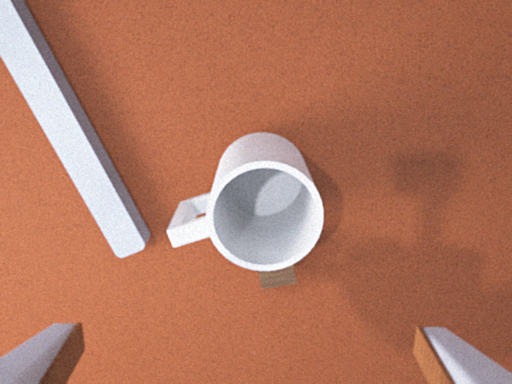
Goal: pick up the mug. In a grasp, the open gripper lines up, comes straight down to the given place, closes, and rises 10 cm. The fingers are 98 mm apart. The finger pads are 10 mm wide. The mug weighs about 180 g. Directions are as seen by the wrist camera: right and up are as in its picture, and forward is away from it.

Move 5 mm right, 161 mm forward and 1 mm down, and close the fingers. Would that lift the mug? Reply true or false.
false
